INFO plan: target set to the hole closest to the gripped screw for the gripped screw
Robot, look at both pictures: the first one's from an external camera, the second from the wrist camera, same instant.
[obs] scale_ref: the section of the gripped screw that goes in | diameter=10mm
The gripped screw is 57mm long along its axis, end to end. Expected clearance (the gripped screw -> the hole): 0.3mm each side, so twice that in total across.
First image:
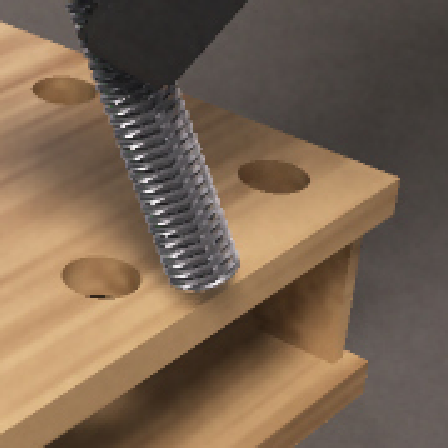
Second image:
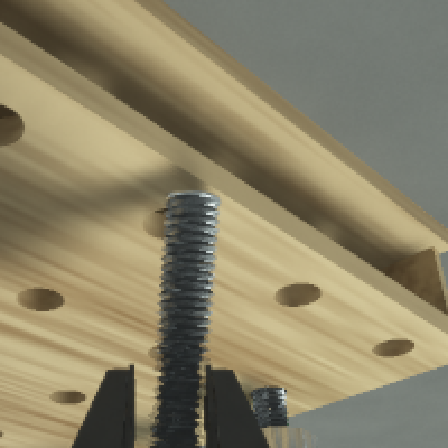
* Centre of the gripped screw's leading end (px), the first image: [205, 273]
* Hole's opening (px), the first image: [101, 277]
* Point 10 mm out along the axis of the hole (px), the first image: [106, 211]
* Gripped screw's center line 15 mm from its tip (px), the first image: [169, 174]
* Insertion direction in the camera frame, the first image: [-0.03, 0.89, 0.46]
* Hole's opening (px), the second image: [170, 224]
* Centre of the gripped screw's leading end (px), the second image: [193, 196]
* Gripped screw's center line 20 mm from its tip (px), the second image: [185, 309]
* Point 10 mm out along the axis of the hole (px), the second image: [171, 269]
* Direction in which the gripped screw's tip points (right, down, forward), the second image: [0.08, -0.99, 0.12]
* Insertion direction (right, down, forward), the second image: [-0.02, -0.87, 0.49]
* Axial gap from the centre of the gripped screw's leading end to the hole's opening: 3.1 mm
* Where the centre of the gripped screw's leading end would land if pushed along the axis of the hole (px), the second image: [192, 182]
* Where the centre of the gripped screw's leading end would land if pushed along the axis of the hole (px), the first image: [203, 294]

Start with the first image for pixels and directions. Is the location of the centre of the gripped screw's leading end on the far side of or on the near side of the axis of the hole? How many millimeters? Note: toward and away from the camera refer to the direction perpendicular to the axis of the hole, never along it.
1.5 mm to the near side

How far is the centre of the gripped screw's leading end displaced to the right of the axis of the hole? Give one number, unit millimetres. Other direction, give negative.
13.5

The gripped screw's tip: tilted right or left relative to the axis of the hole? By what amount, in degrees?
23 degrees right

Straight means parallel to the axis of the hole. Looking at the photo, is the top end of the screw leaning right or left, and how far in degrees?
Left, 23°

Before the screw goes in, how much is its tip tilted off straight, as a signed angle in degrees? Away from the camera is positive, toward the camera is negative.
-2°

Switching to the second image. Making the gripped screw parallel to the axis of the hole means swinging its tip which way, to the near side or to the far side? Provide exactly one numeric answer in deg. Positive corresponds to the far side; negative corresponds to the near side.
22

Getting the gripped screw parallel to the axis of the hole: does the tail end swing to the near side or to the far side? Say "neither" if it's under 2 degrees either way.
Near side

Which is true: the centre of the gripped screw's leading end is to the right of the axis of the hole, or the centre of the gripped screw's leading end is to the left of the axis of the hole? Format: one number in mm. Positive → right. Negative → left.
4.5

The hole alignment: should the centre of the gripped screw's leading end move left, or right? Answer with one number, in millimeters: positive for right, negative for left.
-4.5

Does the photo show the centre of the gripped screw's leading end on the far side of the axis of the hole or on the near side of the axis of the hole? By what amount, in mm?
12.8 mm to the near side

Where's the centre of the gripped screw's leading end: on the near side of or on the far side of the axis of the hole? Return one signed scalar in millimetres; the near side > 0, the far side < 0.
12.8
